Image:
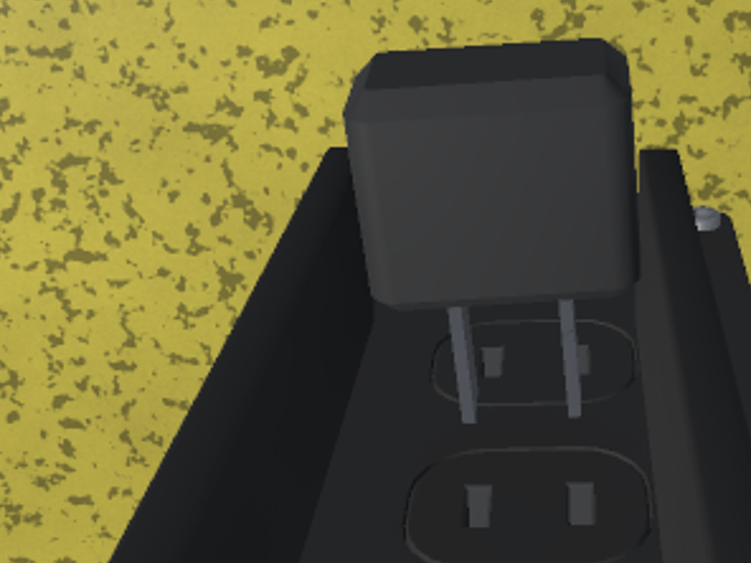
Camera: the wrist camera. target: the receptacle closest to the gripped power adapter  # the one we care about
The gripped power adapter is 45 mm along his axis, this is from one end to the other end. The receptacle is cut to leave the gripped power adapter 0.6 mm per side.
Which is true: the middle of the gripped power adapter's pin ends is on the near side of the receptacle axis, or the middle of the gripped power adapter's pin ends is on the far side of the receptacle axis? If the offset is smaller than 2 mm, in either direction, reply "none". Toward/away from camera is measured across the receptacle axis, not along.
Far side
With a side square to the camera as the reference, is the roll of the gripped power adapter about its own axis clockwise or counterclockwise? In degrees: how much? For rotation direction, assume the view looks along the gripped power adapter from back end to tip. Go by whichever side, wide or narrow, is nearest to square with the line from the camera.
Clockwise, 5 degrees
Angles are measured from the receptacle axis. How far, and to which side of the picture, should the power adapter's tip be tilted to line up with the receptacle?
3° to the left
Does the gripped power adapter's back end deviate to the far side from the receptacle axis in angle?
No
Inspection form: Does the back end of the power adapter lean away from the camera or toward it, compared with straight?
The back end leans 4° toward the camera.
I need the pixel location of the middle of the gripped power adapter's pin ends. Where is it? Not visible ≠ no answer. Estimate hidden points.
(522, 406)
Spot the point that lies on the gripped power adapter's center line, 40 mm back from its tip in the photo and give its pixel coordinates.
(491, 107)
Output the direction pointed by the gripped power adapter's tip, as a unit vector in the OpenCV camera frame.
[0.06, 0.90, 0.44]
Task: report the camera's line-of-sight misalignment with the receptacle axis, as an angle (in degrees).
54 degrees
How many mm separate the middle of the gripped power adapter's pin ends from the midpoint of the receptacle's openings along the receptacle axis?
11.7 mm
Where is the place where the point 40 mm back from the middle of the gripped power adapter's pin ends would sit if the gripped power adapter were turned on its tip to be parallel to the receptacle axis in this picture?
(509, 96)
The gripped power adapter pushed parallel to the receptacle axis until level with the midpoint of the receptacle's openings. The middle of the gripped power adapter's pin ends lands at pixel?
(526, 486)
